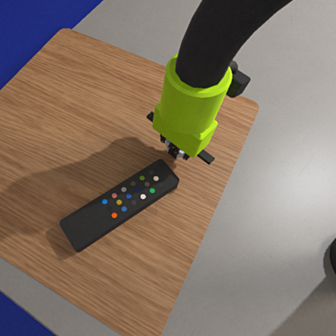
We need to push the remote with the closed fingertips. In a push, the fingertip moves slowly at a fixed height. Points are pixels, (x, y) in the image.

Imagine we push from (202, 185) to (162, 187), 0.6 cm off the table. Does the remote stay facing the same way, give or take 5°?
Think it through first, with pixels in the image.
In the image, it goes mostly left.
The center of mass is at (121, 203).
The push's line passes above the center of mass.
Pushing left, above the center of mass, turns it counterclockwise.
Answer: No
